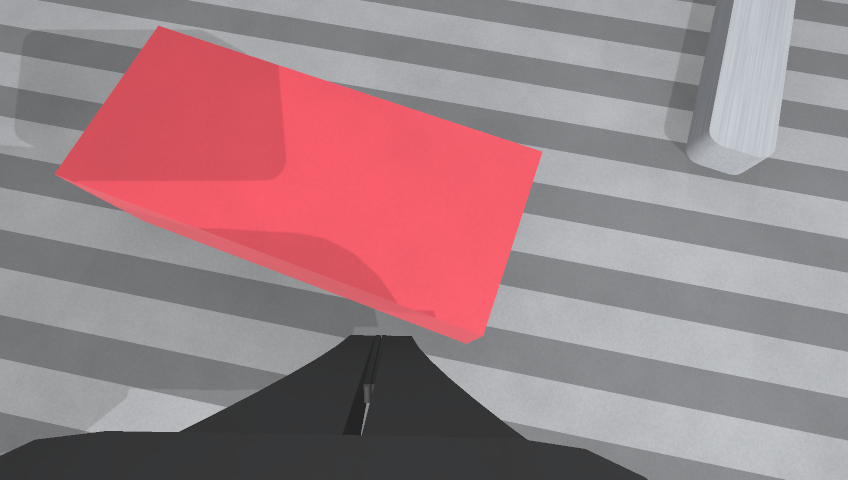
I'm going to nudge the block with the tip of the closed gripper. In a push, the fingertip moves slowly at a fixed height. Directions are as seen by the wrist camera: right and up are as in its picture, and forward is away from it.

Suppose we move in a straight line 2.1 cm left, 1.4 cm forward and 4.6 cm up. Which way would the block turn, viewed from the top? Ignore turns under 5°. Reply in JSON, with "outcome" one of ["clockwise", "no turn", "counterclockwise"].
{"outcome": "counterclockwise"}
